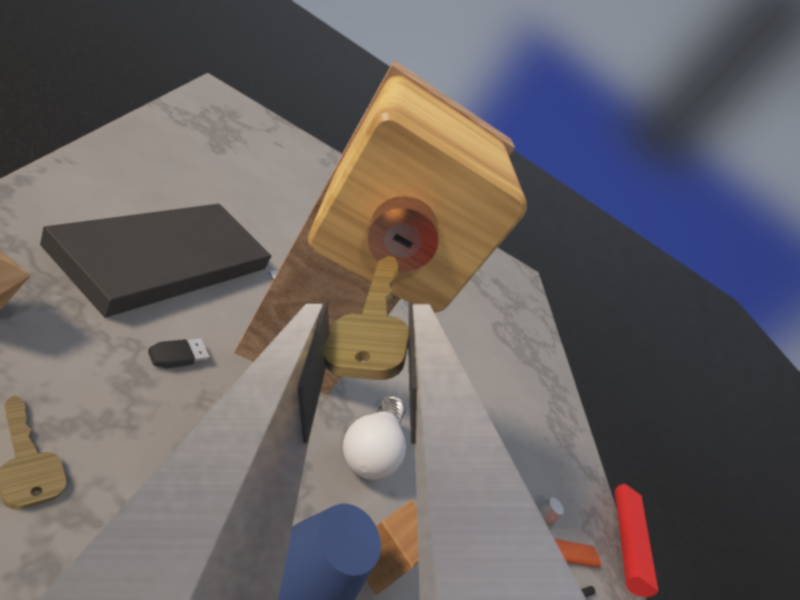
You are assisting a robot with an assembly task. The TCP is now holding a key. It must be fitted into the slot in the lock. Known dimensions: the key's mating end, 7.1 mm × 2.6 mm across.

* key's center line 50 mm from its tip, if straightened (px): [378, 362]
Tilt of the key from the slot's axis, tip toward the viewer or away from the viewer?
toward
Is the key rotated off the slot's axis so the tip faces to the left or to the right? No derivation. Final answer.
right
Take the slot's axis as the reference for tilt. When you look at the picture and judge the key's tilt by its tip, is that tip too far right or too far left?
The tip is too far right.
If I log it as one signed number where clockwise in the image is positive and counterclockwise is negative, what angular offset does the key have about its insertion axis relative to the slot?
-32°
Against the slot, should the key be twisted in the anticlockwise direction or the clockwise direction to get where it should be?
clockwise
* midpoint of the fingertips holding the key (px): [368, 325]
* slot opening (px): [403, 241]
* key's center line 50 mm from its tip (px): [361, 368]
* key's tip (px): [390, 259]
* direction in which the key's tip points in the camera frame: [0.13, -0.61, 0.78]
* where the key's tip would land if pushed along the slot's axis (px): [393, 238]
